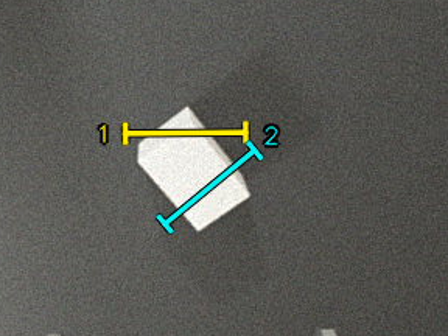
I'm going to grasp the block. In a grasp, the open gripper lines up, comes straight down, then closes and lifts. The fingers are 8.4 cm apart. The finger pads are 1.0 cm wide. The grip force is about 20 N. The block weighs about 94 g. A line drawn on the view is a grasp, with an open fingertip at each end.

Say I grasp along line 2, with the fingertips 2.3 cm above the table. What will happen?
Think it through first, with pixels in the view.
Open fingertips: [165, 223] and [254, 150]
Way in: clear.
The fingers overlap it by 1.3 cm from their tips.
Width at the pads: 4.4 cm
Once gripped, the pads press on it head-on.
Weight: about 94 g
Center of mass: [193, 168], 1.7 cm horizontally from the middle of where it's gripped
The pads can hold that.
Answer: It's held firmly, and lifts cleanly.
